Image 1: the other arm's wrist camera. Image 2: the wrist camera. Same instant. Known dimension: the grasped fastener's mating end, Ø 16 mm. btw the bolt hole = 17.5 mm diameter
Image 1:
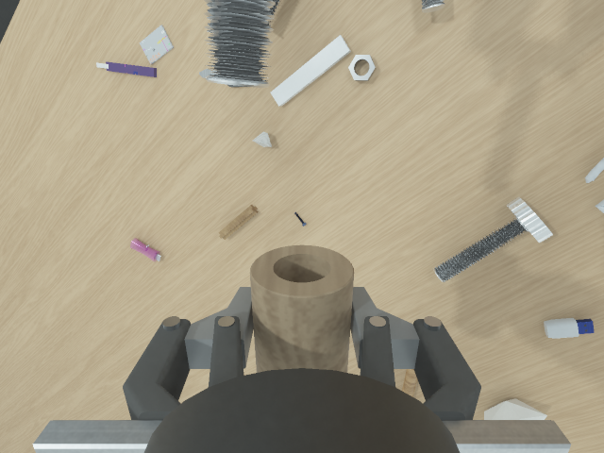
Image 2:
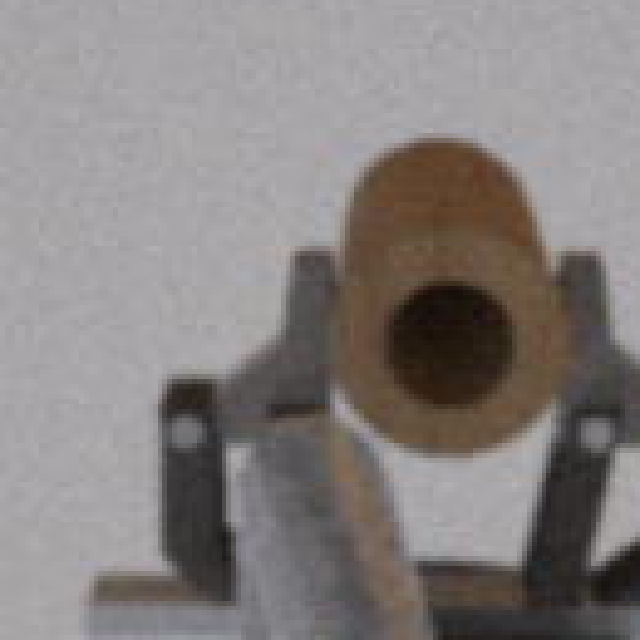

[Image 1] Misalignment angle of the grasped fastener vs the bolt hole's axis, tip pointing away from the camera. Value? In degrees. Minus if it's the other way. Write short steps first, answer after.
Tip at (238,84)
10 mm back along its center line: (239,38)
If it were straight, that would be at (235,38)
The difference has a component of 0.1 px closer to the camera
At about 0.61 px/mm, that's 0.1 / 0.61 = 0.2 mm
Its tail end leans asin(0.2 / 10) = 1° that way, so its tip points farther from the camera
Answer: 1

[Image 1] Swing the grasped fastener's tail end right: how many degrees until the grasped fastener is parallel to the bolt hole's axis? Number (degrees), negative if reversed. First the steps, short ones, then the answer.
Tip at (238,84)
10 mm back along its center line: (239,38)
If it were straight, that would be at (235,38)
The difference has a component of 4.3 px right
At about 4.33 px/mm, that's 4.3 / 4.33 = 1.0 mm
Its tail end leans asin(1.0 / 10) = 6° that way, so its tip points left
Answer: -6
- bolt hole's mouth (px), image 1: (302,267)
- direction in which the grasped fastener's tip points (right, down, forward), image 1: [-0.10, 0.92, 0.39]
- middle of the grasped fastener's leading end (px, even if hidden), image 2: (311,486)
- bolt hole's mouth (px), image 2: (449,345)
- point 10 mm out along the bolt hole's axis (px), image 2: (451,367)
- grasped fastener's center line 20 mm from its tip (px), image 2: (323,562)
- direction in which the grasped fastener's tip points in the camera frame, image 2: [-0.10, -0.33, 0.94]
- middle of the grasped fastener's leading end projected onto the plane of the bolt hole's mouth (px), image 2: (329,348)
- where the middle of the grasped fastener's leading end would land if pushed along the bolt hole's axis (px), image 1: (250,267)

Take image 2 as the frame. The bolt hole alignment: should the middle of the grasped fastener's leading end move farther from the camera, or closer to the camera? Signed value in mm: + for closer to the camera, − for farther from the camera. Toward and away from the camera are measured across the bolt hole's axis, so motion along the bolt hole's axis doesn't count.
0.6
